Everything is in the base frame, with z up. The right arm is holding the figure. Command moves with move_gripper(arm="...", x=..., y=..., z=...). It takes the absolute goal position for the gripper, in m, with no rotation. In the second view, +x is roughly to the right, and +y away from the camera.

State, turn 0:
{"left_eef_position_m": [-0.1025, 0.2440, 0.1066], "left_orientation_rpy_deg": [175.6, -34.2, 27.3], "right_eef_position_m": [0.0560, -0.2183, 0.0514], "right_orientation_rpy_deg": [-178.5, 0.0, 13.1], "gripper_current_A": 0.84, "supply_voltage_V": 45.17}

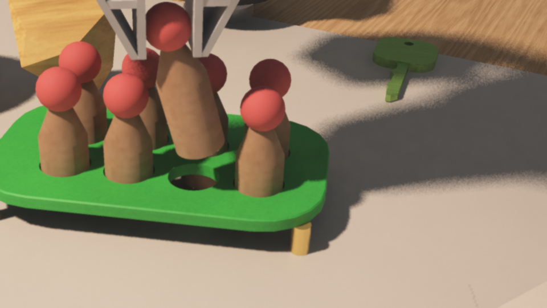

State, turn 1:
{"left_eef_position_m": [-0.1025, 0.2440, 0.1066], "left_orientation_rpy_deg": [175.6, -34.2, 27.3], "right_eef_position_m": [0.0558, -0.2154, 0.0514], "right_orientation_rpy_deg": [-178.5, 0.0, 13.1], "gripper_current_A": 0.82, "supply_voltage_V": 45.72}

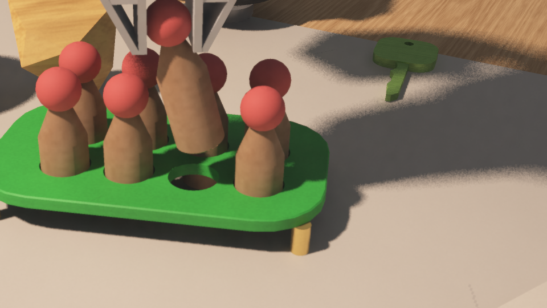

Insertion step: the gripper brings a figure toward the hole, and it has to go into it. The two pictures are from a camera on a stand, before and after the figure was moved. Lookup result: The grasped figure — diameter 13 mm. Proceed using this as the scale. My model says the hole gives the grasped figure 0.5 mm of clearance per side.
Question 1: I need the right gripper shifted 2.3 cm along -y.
move_gripper(arm="right", x=0.0558, y=-0.2384, z=0.0514)

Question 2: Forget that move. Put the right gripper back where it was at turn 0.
move_gripper(arm="right", x=0.0560, y=-0.2183, z=0.0514)

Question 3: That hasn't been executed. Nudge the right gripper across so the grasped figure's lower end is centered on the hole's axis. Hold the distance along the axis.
move_gripper(arm="right", x=0.0539, y=-0.2143, z=0.0514)
